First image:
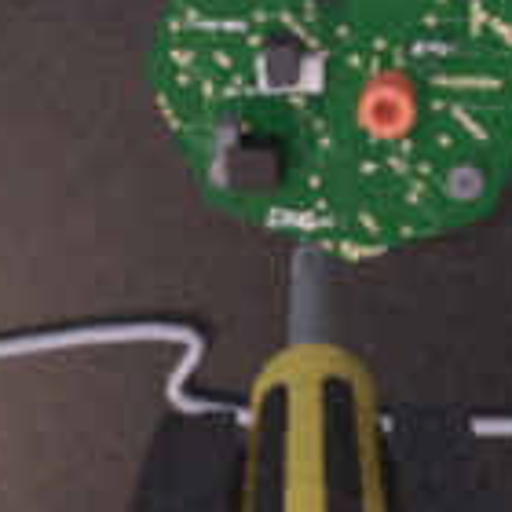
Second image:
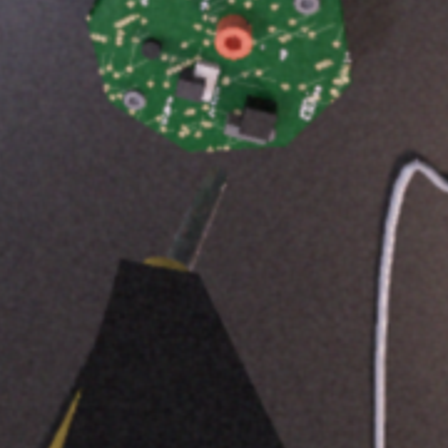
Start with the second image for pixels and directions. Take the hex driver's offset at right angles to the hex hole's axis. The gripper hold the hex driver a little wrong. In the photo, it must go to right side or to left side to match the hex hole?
Right side
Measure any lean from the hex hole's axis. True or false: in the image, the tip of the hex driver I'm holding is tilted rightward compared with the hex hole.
True
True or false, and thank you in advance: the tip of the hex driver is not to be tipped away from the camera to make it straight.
True
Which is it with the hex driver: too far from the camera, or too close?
Too far from the camera, 5.8 mm.
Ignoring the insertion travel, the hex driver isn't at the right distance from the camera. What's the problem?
It's too far from the camera.
